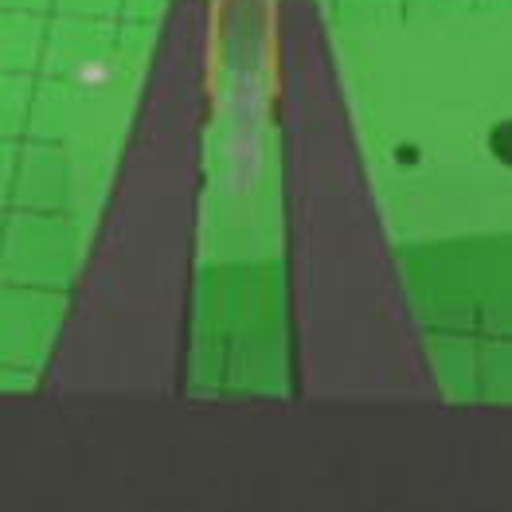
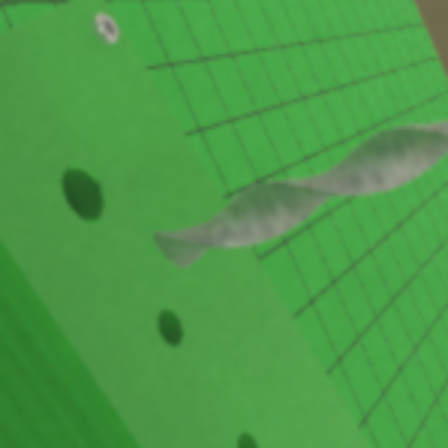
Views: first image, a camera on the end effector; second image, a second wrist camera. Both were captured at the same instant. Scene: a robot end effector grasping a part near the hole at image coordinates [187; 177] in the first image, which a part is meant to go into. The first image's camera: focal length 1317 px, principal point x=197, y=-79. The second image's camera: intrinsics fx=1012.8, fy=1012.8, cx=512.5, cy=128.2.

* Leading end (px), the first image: x=241, y=184
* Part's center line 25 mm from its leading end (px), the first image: x=241, y=117
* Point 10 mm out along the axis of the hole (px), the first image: x=186, y=153
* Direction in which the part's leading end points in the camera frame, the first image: [0.02, 0.60, 0.80]
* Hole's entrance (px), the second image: x=84, y=193
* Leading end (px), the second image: x=170, y=250
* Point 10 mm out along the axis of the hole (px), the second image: x=151, y=164
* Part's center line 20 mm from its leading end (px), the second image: x=316, y=189
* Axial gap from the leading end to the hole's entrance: 1.09 cm
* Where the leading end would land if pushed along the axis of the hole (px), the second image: x=95, y=281
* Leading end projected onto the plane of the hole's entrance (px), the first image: x=240, y=210

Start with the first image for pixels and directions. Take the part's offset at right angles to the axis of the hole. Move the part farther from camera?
Yes

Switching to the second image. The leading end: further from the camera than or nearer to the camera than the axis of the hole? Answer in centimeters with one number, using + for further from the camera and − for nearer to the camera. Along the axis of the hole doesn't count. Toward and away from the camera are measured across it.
-0.55

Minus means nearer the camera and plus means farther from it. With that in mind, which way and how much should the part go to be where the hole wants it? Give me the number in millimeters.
+5.5 mm
